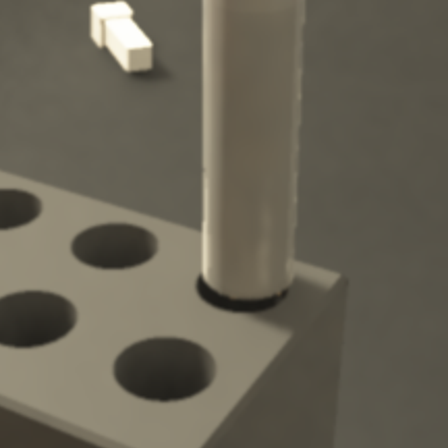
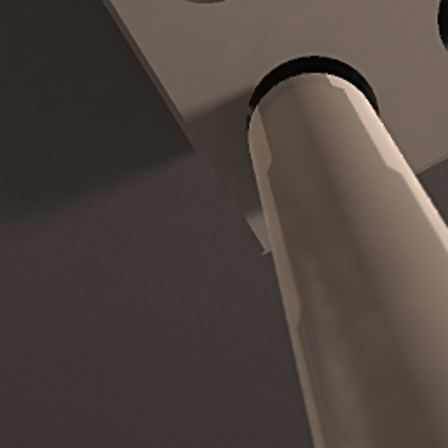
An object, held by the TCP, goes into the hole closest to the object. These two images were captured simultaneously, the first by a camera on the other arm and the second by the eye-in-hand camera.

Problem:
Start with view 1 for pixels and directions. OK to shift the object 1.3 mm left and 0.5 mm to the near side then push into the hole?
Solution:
Not yet. Swing the object's back end 2 degrees to the near side, pivoting on its tip. Then make that move, and push it straight in.
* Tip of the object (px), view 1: [248, 277]
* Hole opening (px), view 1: [241, 286]
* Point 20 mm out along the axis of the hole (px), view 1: [244, 207]
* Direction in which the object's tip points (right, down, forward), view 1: [-0.01, 0.91, 0.42]
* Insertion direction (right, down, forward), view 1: [-0.03, 0.89, 0.45]
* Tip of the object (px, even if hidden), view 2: [311, 132]
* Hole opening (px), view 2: [312, 119]
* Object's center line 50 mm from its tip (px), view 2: [380, 302]
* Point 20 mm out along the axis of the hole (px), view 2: [328, 169]
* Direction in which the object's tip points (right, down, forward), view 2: [-0.04, -0.24, 0.97]
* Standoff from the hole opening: 1.9 mm
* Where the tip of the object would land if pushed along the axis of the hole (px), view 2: [310, 128]
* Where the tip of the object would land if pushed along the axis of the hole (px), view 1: [247, 285]

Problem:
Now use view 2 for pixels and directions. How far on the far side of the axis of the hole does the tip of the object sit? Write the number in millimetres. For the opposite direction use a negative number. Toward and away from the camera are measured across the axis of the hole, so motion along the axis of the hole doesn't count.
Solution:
1.2

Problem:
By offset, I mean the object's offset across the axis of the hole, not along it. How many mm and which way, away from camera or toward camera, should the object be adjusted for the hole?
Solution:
1.2 mm toward the camera.
